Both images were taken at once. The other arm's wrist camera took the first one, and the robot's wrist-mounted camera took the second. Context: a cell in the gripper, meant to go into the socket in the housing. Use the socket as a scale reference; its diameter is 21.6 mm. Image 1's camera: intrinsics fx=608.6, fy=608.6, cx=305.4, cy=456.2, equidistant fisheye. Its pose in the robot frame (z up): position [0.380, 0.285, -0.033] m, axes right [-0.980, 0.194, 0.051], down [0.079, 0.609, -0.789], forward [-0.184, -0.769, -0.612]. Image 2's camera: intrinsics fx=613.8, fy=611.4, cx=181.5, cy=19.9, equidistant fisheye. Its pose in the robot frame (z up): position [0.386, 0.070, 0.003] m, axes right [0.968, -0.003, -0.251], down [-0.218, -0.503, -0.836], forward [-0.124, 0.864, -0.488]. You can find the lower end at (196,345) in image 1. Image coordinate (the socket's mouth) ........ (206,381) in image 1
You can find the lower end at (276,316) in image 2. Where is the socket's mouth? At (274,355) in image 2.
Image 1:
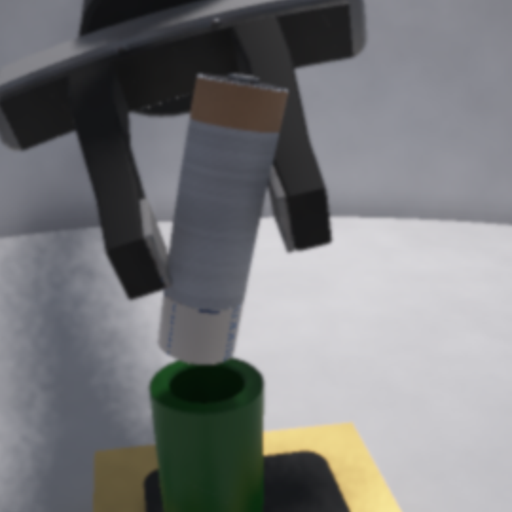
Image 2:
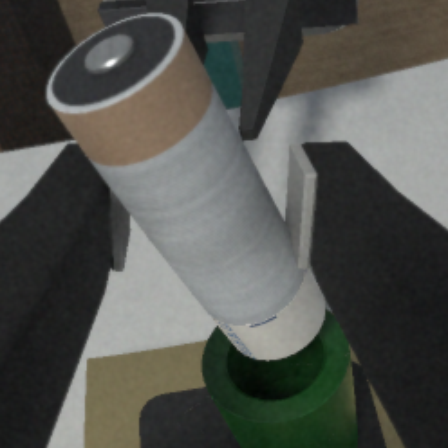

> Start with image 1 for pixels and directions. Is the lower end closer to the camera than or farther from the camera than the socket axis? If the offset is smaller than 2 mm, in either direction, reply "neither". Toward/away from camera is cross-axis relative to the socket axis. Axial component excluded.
closer
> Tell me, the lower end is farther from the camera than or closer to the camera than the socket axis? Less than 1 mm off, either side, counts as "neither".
closer
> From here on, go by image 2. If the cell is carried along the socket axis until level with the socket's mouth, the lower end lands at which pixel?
(284,344)
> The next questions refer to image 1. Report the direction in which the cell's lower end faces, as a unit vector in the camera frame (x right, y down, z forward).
[-0.22, 0.78, 0.58]
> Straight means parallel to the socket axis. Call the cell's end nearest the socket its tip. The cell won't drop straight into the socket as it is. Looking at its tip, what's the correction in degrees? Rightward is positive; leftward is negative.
+10°
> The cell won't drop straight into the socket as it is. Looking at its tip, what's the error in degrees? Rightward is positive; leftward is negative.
-10°
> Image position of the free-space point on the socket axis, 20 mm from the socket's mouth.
(204,317)
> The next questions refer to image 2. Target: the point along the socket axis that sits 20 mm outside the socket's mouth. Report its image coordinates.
(259,310)
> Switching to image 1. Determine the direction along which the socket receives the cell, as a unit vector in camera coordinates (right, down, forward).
[-0.05, 0.79, 0.61]
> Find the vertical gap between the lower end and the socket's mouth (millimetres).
12.8
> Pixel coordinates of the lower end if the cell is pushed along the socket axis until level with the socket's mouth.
(198,386)
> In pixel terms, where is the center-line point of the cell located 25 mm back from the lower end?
(209,258)
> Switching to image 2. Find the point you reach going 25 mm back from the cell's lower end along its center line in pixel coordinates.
(232,250)
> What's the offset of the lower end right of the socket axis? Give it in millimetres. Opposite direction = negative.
2.8
